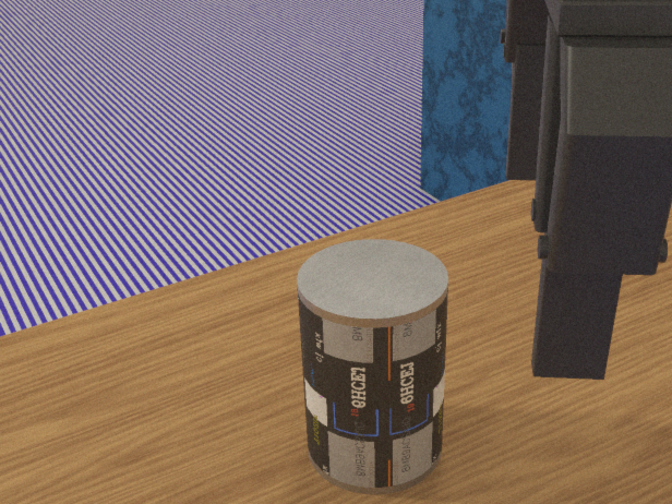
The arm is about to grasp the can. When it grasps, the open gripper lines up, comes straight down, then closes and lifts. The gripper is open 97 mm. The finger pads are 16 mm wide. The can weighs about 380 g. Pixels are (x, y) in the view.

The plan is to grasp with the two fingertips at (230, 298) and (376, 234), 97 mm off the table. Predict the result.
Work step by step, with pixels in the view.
Way in: clear.
Between the pads: nothing. They close 2 mm to the side of it.
Answer: The fingers miss it, and close on air.
